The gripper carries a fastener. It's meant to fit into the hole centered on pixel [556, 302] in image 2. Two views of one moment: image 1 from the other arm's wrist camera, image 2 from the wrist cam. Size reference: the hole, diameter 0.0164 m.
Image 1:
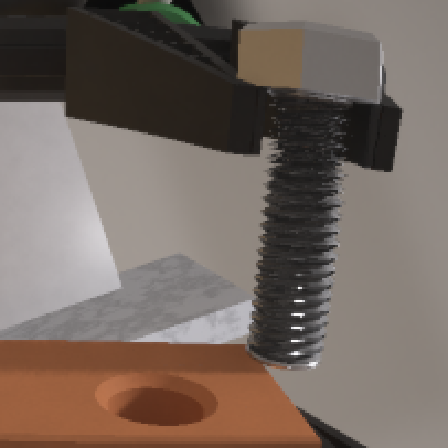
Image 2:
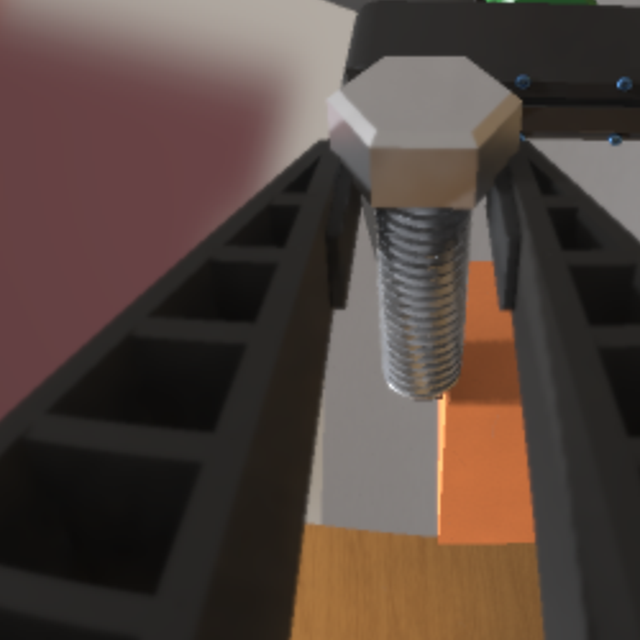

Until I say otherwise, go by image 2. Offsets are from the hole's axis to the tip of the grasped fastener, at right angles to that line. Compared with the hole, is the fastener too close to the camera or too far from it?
Too close
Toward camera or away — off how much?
23 mm toward the camera.
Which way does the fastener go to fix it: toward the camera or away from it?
Away from the camera, 23 mm.
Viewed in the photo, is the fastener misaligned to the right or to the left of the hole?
Left
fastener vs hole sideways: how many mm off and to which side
26 mm, left
